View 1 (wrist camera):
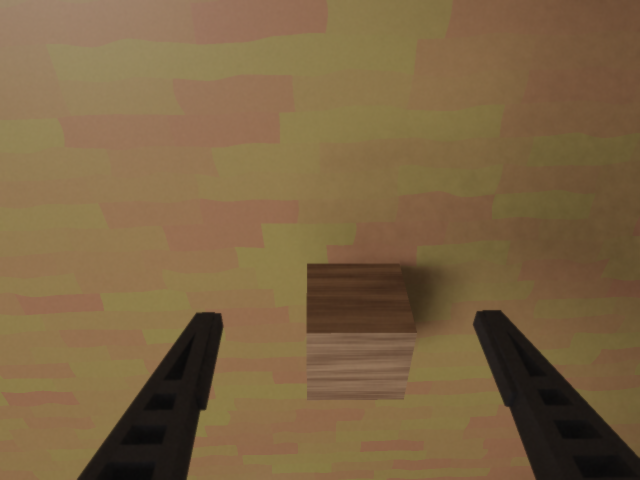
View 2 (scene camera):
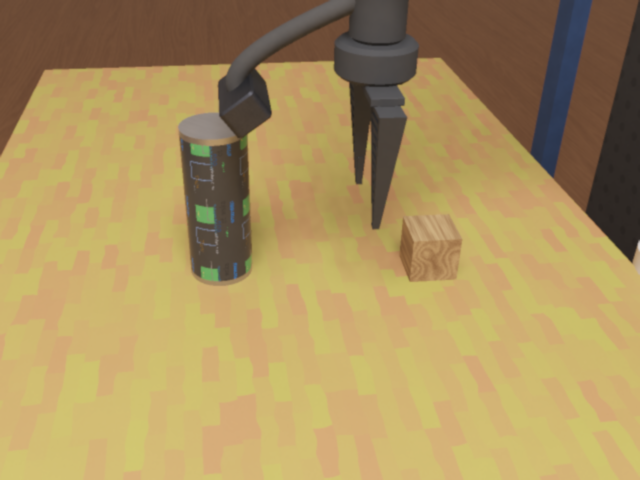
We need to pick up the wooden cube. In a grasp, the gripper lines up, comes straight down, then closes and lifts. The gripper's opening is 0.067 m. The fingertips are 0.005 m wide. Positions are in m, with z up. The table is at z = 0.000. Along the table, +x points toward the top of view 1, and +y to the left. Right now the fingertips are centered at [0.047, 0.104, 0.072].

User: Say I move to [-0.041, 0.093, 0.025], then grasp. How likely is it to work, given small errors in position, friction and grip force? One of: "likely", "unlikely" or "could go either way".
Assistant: unlikely

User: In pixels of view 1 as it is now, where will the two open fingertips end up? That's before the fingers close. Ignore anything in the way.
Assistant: [286, 377] and [429, 376]

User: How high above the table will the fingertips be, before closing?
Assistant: 0.025 m
